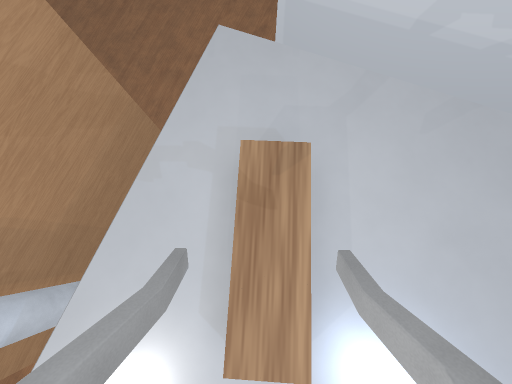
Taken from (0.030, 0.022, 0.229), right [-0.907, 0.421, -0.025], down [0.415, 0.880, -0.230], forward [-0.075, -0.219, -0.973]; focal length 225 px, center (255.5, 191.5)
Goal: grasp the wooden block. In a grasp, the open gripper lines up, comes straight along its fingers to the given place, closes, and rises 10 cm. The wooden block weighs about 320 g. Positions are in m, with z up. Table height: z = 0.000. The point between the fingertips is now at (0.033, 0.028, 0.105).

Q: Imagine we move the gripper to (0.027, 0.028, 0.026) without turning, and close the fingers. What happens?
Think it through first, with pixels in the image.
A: Open fingertips: (222, 249) and (313, 250)
Their height above the table: 0.026 m
Way in: clear.
The fingers overlap it by 0.028 m from their tips.
Width at the pads: 0.061 m
Once gripped, the pads press on it head-on.
Weight: about 320 g
Center of mass: (270, 247)
The pads can hold that.
Answer: It's held firmly, and lifts cleanly.
